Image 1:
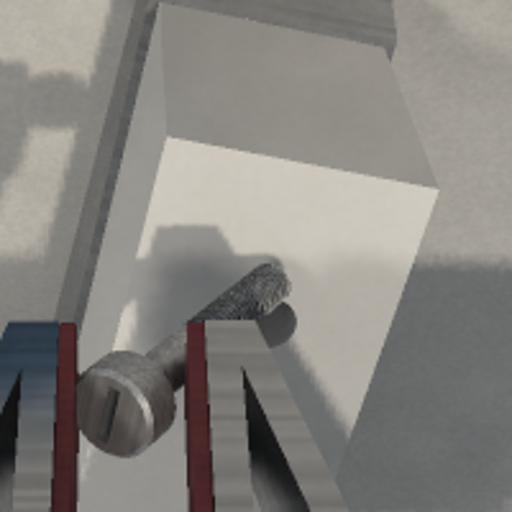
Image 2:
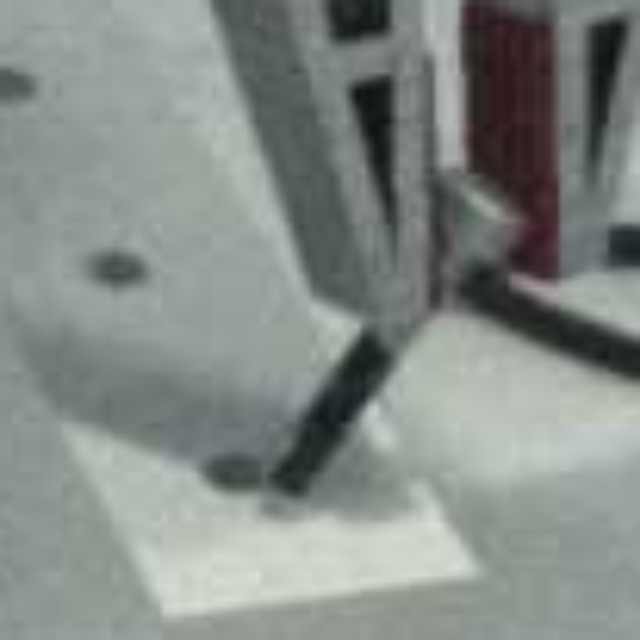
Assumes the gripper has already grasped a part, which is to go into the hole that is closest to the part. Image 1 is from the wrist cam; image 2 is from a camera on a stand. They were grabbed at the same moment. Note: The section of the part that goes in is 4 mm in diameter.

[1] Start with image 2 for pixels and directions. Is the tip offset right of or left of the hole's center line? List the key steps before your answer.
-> Tip at (280, 488), hole at (238, 474)
Gap along the axis ≈ 2.2 mm
Pushed straight in, it lands at (277, 512)
Its miss has a component of 42.5 px right
Scale that way ≈ 13.19 px/mm
Offset = 42.5 / 13.19 = 3.2 mm
=> Right
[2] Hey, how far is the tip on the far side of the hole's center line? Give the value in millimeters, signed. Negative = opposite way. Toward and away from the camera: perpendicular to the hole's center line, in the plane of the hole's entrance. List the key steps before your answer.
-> Image 2: tip at (280, 488), hole at (238, 474)
Image 1: tip at (271, 282), hole at (266, 323)
Let g be the gap along the axis, d the offset away from image 2's camera, and s the offset to the right in image 2
s ≈ 3.2 mm
In image 2 it looks -0.8 mm out along the axis: 0.84 g + 0.54 d = -0.8
In image 1 it looks 1.0 mm across the axis (right is positive): -0.69 d - 0.72 s = 1.0
Solving: g = 2.1 mm, d = -4.8 mm
=> -4.8
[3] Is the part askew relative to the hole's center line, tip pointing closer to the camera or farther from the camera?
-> Closer
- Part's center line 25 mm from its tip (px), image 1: (122, 404)
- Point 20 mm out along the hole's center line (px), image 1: (286, 456)
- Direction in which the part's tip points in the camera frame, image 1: [0.54, -0.35, 0.76]
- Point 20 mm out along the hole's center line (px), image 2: (259, 244)
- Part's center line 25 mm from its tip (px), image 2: (471, 215)
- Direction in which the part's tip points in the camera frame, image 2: [-0.54, 0.74, 0.40]
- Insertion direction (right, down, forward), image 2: [-0.05, 0.74, 0.67]
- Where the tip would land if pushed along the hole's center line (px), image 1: (269, 270)
